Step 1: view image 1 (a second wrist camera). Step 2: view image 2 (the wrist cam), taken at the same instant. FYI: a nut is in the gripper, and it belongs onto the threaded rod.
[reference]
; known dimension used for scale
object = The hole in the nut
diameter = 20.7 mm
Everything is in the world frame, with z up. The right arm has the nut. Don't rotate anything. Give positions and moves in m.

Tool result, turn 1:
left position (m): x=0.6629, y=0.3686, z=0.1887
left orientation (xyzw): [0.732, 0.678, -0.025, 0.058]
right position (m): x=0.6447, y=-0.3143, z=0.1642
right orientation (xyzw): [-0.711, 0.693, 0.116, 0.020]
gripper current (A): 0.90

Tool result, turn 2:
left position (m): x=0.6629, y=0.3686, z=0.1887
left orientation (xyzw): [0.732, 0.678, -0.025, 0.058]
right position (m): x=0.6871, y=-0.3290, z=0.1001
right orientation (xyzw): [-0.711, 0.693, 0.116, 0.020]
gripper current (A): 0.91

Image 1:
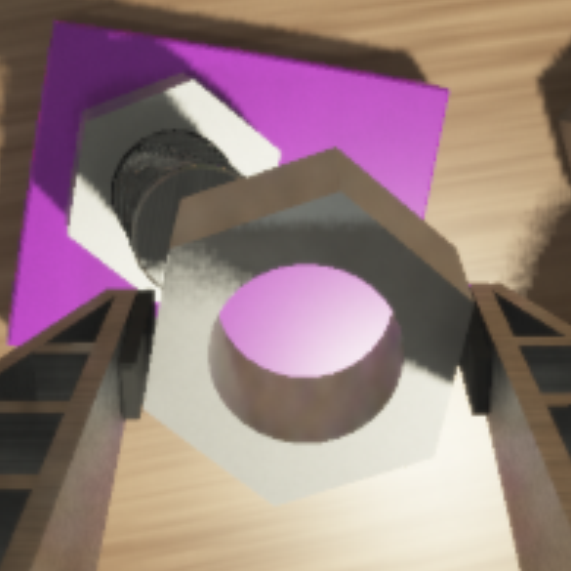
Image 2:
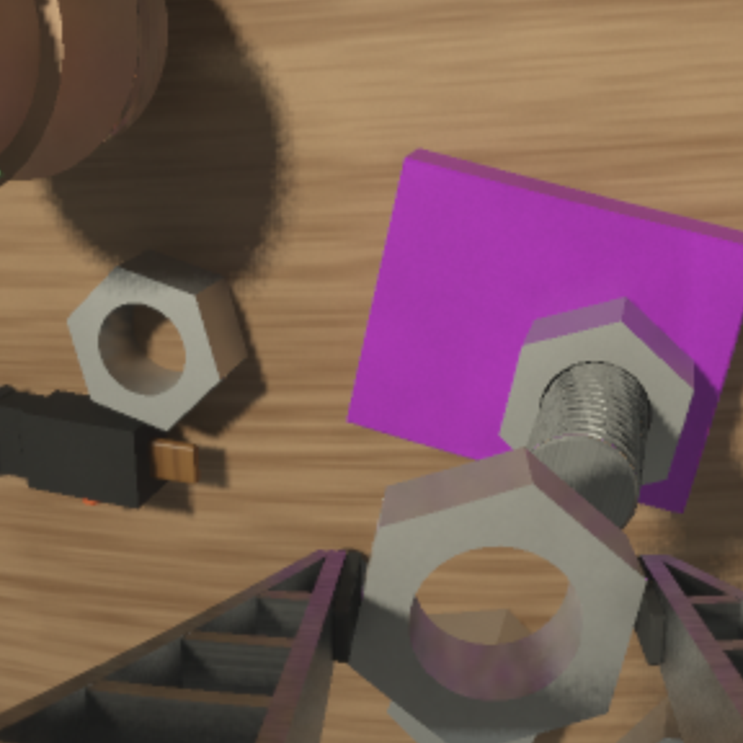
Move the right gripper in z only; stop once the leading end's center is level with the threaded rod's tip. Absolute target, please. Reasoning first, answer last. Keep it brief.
Now at x=0.6871, y=-0.3290, z=0.1001
Move by x=0.0000, y=0.0000, z=-0.0320
x: 0.6871 + 0.0000 = 0.6871
y: -0.3290 + 0.0000 = -0.3290
z: 0.1001 - 0.0320 = 0.0681
Answer: x=0.6871, y=-0.3290, z=0.0681
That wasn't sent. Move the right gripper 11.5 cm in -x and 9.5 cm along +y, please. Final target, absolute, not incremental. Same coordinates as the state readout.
x=0.5721, y=-0.2340, z=0.1001
